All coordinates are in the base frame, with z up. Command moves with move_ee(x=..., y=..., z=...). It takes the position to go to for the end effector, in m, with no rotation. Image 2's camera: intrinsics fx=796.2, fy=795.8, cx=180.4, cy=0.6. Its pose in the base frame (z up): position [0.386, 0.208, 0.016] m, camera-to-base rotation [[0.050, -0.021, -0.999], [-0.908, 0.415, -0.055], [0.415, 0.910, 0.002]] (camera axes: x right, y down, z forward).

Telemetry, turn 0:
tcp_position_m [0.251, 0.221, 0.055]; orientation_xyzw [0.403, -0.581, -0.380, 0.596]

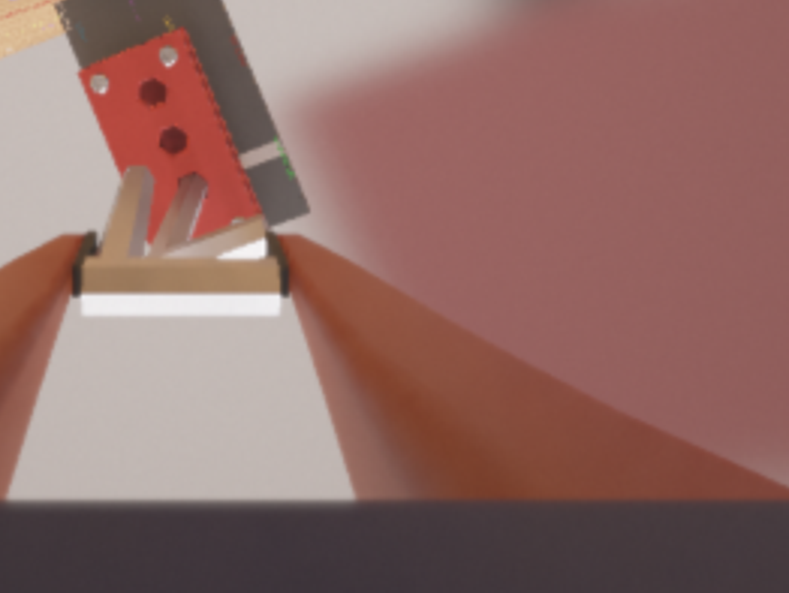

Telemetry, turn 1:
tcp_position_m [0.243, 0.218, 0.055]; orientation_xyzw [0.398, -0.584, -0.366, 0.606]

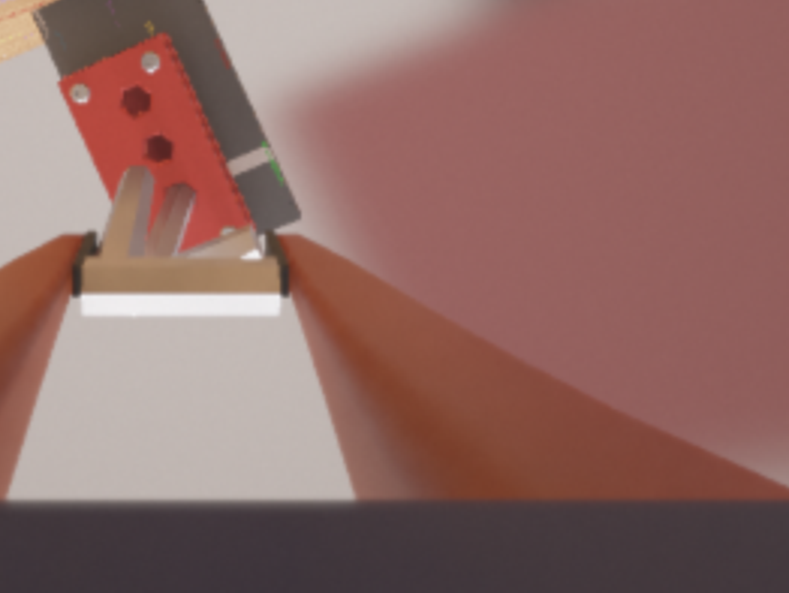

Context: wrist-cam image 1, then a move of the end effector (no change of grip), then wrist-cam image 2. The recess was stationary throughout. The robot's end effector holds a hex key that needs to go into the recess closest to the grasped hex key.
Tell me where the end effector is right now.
[0.243, 0.218, 0.055]
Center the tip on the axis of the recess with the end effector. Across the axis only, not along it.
move_ee(x=0.243, y=0.218, z=0.056)
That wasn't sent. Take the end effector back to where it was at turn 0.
move_ee(x=0.251, y=0.221, z=0.055)
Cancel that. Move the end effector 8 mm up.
move_ee(x=0.243, y=0.218, z=0.063)
